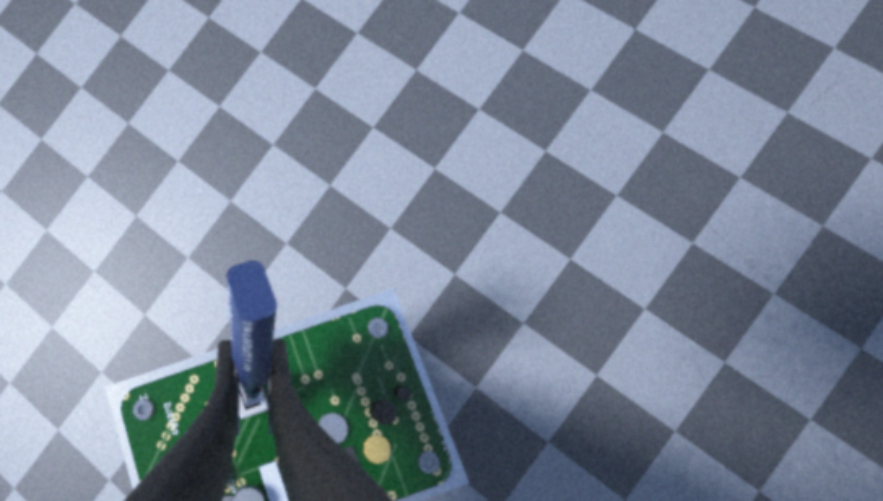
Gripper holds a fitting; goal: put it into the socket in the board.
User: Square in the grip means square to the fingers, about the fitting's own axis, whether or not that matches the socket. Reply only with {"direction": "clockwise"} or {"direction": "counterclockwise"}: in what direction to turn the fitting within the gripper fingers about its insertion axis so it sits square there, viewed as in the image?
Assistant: {"direction": "clockwise"}

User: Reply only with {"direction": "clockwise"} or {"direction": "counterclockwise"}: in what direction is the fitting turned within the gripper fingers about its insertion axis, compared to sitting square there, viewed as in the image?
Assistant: {"direction": "counterclockwise"}

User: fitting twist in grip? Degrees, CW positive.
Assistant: -17.3°

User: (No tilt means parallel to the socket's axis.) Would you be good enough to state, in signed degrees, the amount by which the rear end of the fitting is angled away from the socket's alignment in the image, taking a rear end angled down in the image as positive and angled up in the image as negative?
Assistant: -13.2°

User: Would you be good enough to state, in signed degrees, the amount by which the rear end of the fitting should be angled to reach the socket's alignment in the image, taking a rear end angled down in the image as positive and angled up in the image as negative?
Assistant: +13.2°

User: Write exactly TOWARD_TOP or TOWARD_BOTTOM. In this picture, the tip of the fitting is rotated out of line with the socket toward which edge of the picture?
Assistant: TOWARD_BOTTOM
